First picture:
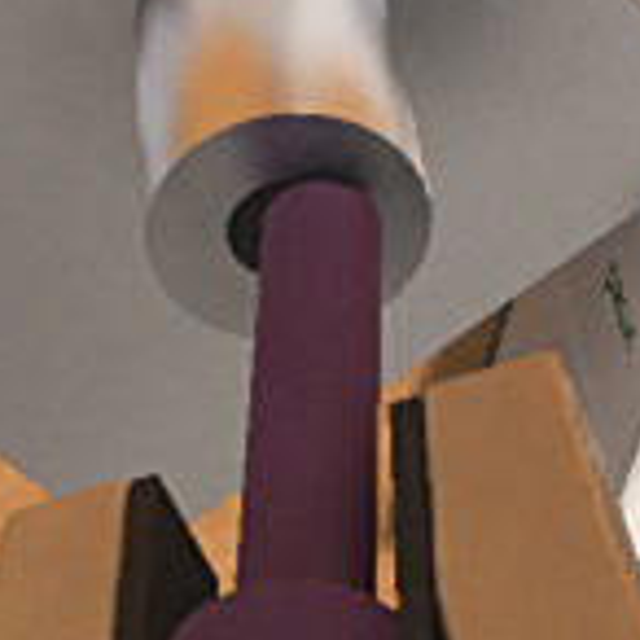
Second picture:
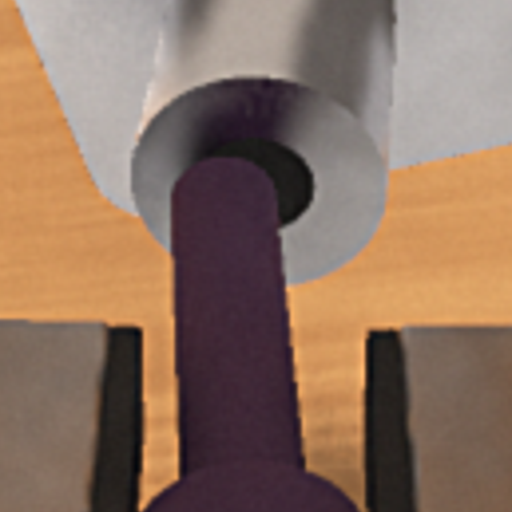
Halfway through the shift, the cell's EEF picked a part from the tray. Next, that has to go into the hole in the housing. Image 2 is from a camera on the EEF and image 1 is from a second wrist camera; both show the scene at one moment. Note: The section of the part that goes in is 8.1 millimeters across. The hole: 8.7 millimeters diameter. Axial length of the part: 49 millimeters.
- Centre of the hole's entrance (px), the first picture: (289, 230)
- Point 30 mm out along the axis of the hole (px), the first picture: (332, 555)
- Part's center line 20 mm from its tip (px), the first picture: (312, 447)
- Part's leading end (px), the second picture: (223, 200)
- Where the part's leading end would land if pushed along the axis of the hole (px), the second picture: (225, 188)
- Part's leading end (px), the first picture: (323, 227)
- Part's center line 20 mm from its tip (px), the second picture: (235, 373)
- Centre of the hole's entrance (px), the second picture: (258, 185)

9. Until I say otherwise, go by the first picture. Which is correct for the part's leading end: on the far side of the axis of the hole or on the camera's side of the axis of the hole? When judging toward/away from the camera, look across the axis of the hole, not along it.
Camera's side

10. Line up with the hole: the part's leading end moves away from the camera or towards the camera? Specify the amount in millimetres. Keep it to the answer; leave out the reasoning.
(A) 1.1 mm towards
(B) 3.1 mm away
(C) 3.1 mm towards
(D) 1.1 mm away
D
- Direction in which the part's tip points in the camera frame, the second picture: [-0.04, -0.45, 0.89]
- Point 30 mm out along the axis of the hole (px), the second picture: (219, 456)
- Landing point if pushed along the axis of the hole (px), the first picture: (320, 212)
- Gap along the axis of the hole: 1.6 mm
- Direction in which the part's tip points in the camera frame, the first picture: [0.06, -0.56, 0.83]

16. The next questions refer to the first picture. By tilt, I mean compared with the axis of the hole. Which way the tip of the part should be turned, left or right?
It should be turned to the left.

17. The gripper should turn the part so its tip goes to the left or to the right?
So the tip goes to the left.
